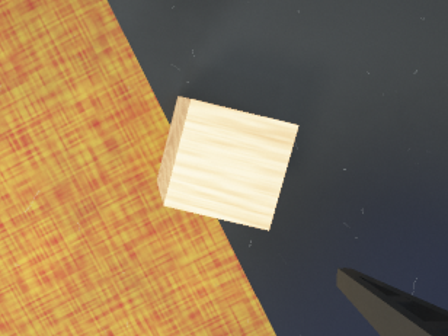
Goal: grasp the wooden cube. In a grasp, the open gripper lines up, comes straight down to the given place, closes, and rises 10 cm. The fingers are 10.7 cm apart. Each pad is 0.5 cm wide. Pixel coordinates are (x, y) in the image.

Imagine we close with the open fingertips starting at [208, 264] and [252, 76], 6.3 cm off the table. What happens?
The fingers miss it, and close on air.
